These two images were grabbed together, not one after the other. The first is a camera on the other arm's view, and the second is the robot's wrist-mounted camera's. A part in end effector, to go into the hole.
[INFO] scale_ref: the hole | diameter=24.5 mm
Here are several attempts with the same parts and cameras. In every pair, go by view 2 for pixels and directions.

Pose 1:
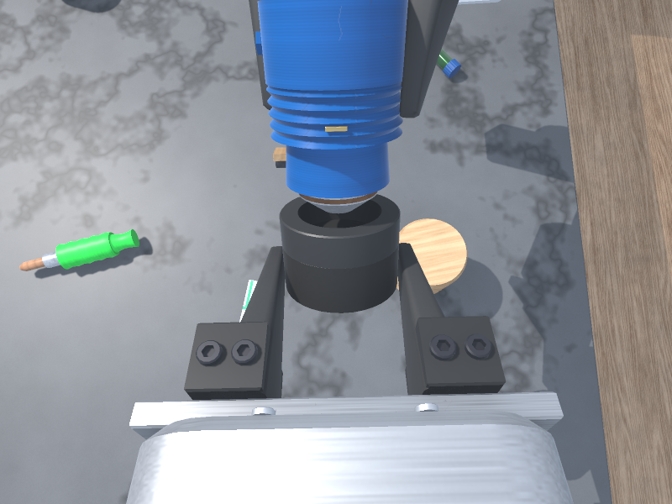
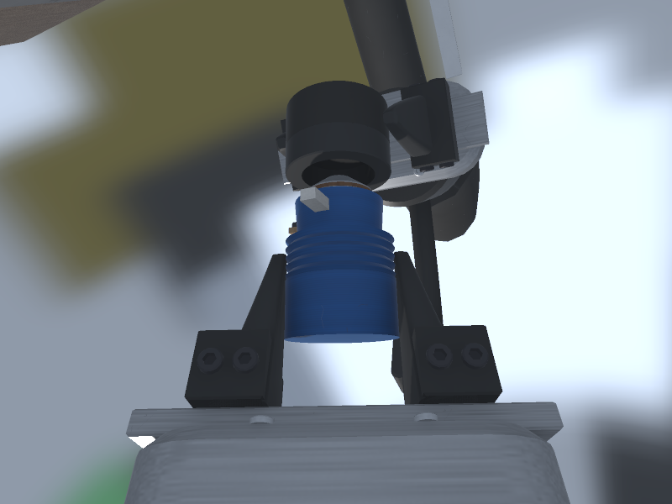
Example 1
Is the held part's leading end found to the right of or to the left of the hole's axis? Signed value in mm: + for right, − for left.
0
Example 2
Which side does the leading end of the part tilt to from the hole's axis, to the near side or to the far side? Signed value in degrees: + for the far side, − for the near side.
0.0
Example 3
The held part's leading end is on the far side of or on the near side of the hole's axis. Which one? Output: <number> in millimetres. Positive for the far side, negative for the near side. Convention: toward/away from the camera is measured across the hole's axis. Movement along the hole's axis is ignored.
1
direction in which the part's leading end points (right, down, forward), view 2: [-0.02, -0.96, 0.27]

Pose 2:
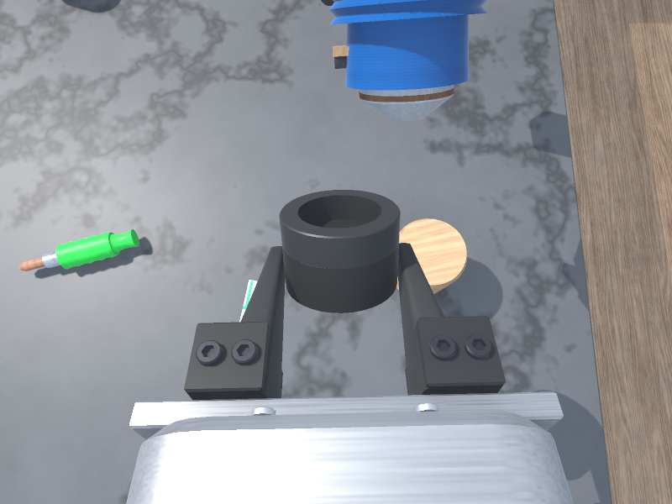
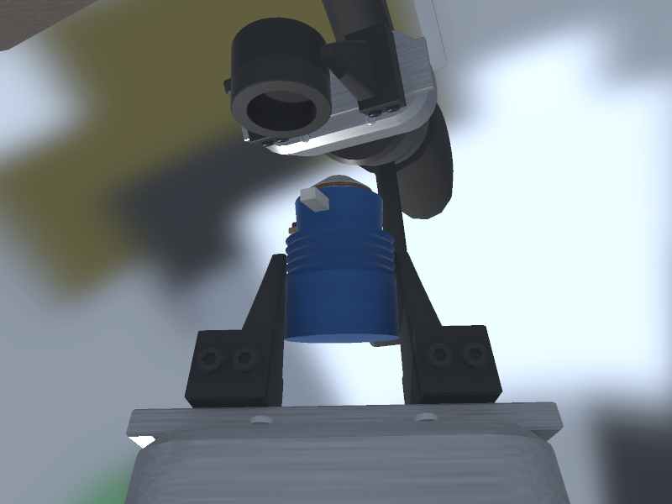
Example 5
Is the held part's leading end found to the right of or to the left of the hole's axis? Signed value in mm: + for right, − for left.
18
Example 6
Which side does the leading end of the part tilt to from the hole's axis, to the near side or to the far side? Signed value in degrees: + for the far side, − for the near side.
0.0
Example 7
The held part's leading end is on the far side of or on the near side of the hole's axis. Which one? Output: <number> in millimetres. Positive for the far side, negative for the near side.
-1
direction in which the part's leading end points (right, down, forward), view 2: [-0.02, -0.96, 0.27]

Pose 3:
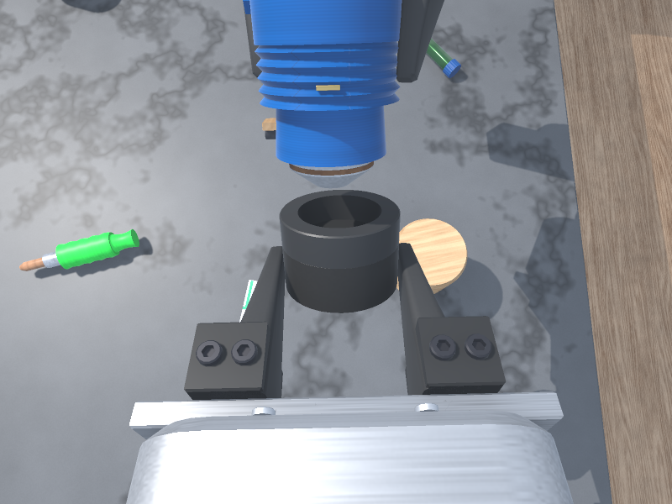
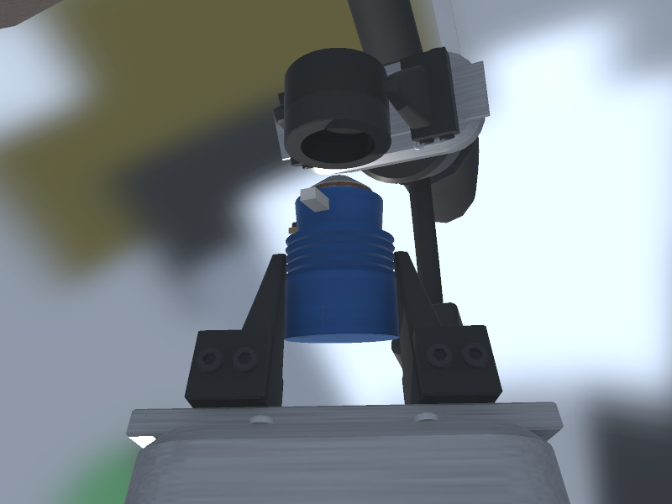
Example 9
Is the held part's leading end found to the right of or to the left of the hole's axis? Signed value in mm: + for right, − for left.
0
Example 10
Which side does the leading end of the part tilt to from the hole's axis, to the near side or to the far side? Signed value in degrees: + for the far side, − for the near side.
1.9
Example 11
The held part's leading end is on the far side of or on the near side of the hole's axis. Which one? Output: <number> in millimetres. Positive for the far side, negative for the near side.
5
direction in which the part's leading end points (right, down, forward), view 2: [-0.02, -0.96, 0.27]

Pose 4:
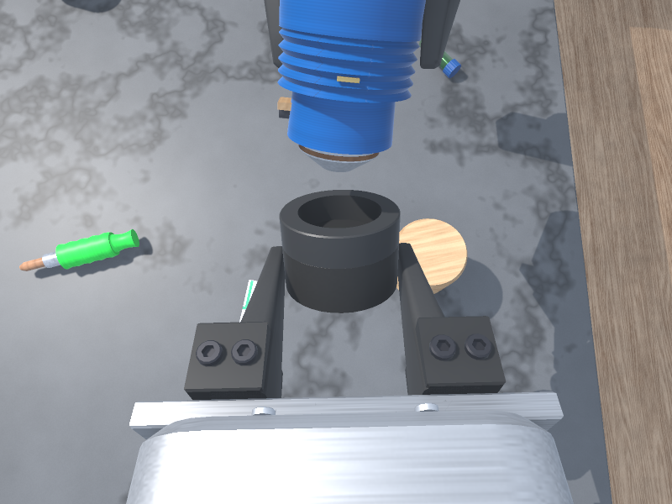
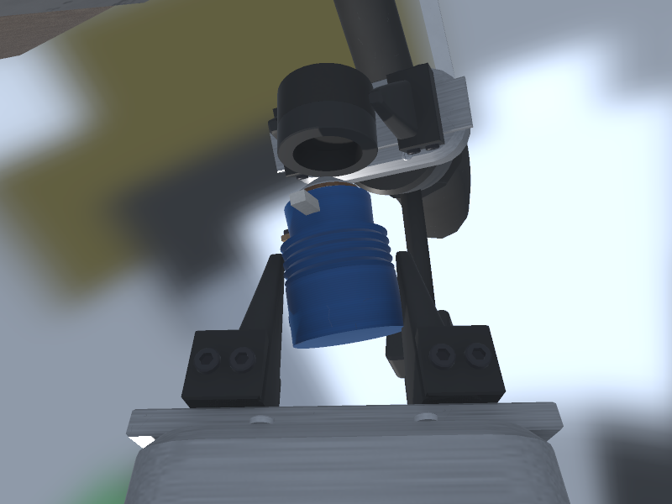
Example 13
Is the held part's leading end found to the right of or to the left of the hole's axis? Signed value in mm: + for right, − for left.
-2
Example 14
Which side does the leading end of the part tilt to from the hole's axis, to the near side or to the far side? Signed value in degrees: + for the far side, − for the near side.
0.7
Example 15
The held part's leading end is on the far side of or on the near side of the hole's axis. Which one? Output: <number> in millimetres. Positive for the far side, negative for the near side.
-3
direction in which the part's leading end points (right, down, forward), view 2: [-0.16, -0.94, 0.29]

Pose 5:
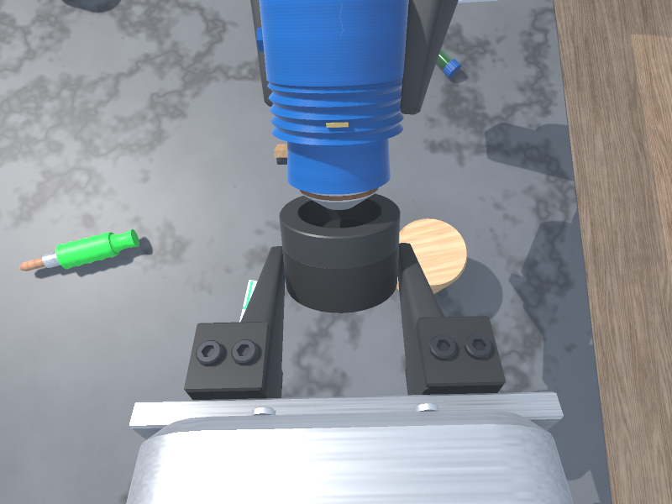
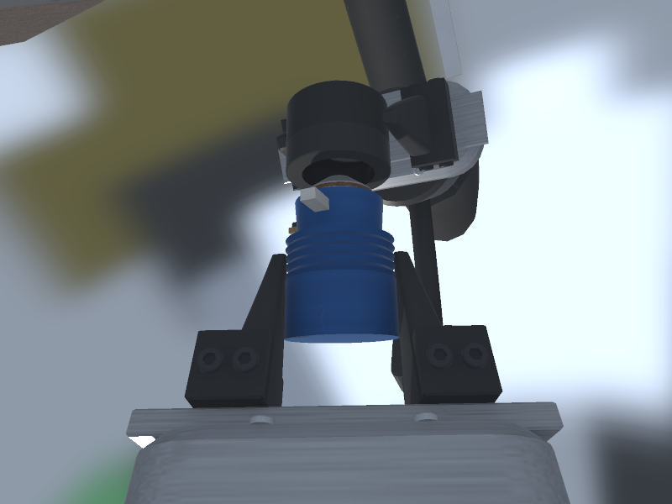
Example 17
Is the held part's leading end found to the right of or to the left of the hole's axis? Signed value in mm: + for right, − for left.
0
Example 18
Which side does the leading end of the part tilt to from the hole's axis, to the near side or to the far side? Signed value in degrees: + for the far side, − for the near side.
0.0
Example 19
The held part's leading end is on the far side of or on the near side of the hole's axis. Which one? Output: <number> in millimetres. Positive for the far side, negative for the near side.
0
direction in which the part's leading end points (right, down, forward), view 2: [-0.02, -0.96, 0.27]
